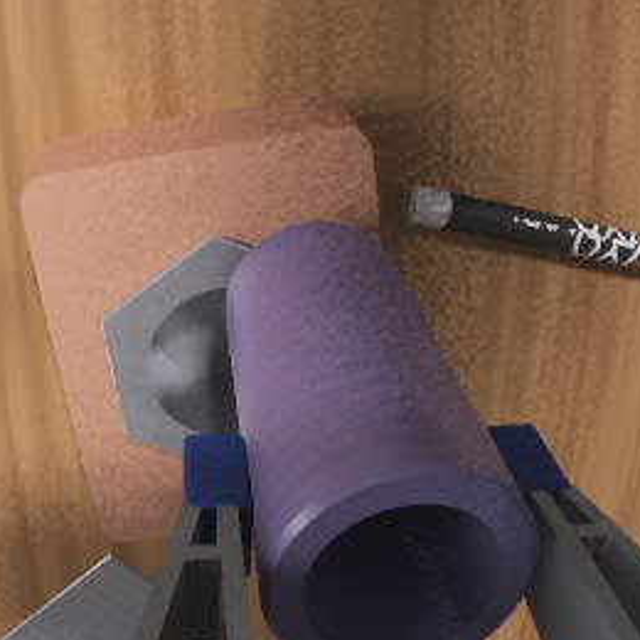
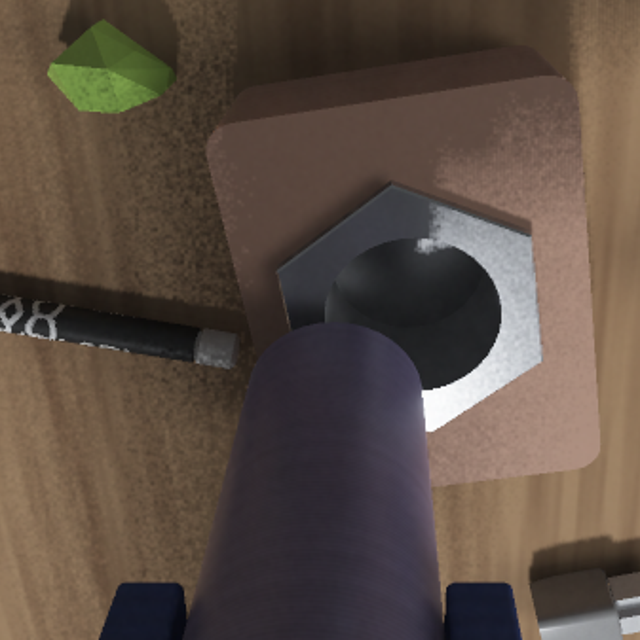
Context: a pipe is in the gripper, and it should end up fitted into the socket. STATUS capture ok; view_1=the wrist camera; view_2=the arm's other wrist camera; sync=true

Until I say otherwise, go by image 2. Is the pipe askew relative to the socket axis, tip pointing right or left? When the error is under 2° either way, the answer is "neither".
neither
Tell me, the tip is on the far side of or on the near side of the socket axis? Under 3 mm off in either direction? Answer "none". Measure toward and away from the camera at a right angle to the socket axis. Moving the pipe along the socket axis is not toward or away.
far side
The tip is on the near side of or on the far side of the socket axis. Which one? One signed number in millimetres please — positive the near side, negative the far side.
-14
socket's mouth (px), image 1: [232, 365]
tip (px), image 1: [314, 305]
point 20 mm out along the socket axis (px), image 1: [239, 424]
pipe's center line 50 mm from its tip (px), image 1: [370, 474]
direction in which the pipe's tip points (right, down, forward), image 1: [0.04, -0.38, 0.92]
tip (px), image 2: [335, 397]
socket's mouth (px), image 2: [413, 318]
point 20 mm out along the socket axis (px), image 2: [418, 387]
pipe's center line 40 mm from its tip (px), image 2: [319, 591]
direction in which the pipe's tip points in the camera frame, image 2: [0.00, -0.36, 0.93]
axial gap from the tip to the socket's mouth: 4 mm
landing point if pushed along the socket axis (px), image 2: [336, 383]
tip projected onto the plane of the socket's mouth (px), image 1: [311, 295]
